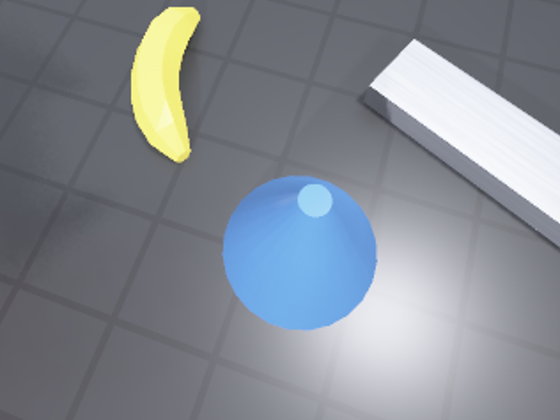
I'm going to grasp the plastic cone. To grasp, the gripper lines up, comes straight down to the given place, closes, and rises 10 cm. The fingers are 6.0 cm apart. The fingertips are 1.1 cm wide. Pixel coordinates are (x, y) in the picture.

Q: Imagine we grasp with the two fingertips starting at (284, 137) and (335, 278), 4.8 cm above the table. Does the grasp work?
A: Yes.
